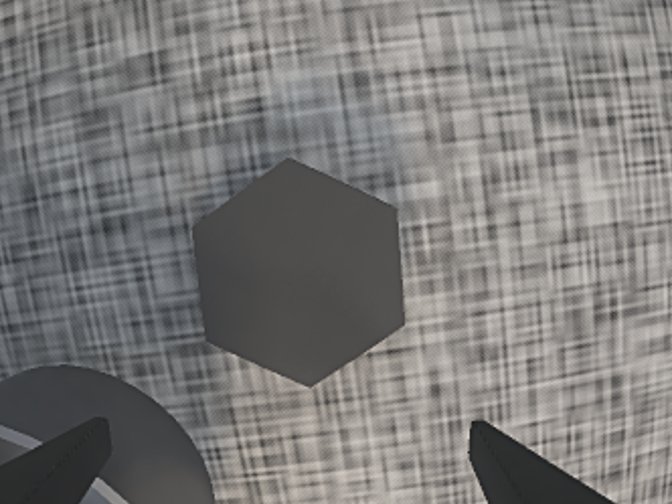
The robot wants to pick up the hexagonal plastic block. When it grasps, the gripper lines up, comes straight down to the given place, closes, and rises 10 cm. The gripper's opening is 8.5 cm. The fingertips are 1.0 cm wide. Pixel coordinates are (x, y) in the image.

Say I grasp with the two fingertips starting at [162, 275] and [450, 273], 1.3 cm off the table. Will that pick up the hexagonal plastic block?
Yes.
